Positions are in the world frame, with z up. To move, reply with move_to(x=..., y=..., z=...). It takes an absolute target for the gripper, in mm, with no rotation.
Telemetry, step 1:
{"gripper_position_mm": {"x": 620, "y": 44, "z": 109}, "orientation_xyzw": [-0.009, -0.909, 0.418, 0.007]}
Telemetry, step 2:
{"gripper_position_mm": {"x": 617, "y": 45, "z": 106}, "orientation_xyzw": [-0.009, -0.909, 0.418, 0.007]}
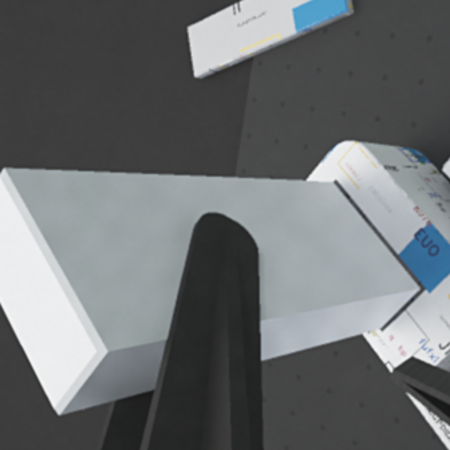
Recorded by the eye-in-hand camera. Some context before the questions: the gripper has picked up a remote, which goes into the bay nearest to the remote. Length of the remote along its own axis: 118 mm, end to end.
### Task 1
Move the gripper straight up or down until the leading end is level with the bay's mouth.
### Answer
move_to(x=617, y=45, z=106)
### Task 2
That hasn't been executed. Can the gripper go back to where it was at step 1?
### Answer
move_to(x=620, y=44, z=109)
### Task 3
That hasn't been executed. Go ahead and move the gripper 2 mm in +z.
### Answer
move_to(x=617, y=45, z=108)
